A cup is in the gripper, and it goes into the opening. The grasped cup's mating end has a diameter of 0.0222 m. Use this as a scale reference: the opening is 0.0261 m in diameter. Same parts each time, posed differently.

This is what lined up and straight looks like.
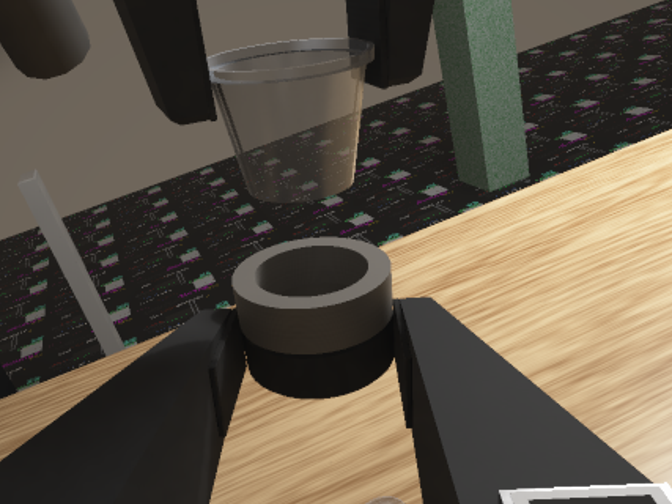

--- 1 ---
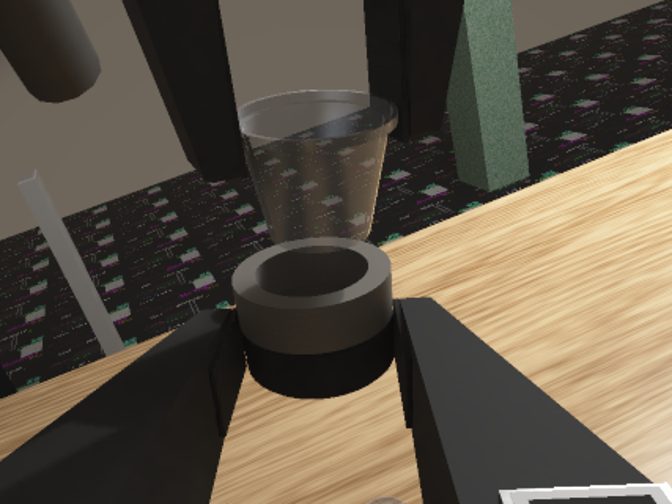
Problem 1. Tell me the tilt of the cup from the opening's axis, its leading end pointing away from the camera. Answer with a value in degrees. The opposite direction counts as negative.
4
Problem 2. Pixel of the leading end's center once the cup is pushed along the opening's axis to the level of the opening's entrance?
(323, 265)

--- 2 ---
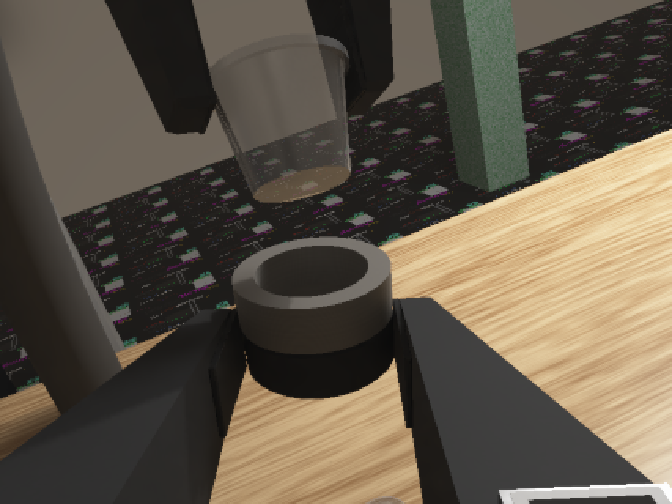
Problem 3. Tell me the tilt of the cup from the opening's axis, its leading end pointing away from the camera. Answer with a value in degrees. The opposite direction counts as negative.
-34
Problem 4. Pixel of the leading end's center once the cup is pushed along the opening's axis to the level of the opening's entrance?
(310, 255)

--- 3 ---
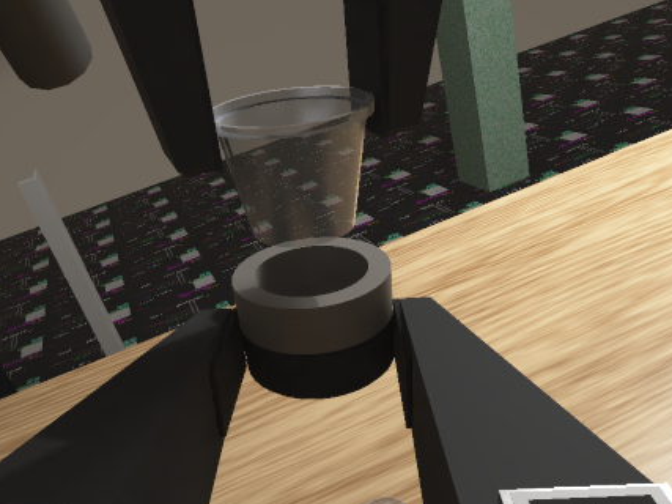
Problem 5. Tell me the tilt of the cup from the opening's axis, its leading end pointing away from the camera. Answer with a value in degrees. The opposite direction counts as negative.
0
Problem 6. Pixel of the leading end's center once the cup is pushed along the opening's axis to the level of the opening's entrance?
(309, 270)

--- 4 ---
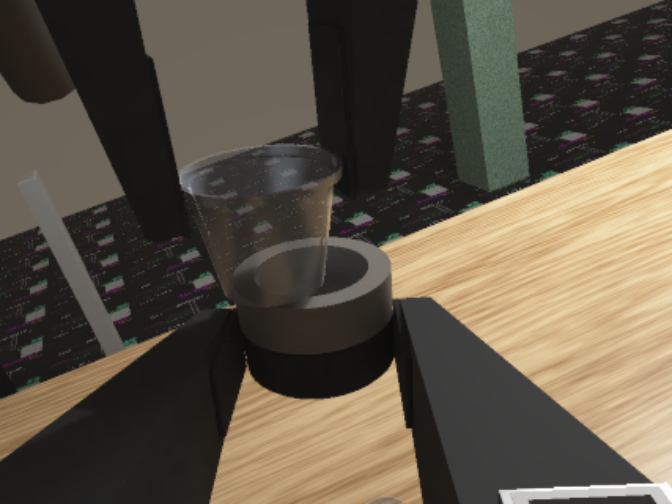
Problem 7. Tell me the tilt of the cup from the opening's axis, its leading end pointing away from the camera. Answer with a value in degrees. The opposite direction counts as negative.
0
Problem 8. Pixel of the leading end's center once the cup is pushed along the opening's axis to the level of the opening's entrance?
(274, 283)

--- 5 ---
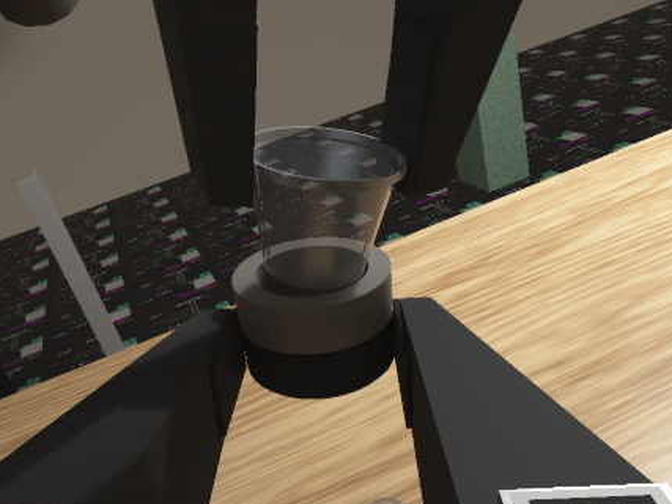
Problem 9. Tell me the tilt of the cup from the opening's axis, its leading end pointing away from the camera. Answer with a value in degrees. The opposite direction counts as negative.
2
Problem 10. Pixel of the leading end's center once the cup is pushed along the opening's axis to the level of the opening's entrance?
(314, 273)

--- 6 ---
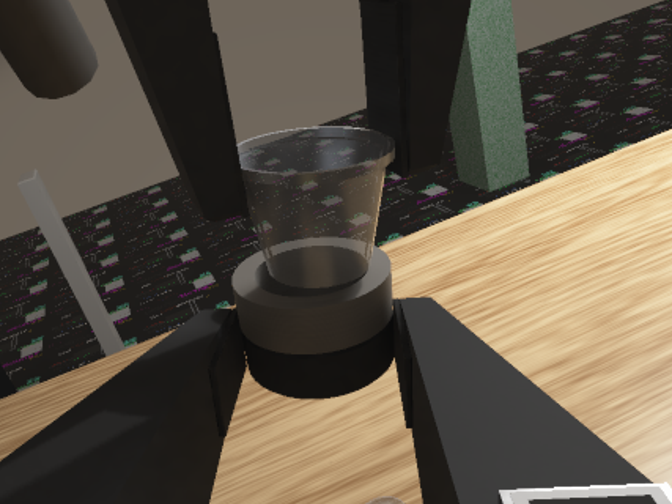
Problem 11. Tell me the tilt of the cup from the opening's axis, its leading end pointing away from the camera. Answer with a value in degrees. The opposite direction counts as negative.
-1
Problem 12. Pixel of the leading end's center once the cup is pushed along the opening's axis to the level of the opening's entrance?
(320, 277)
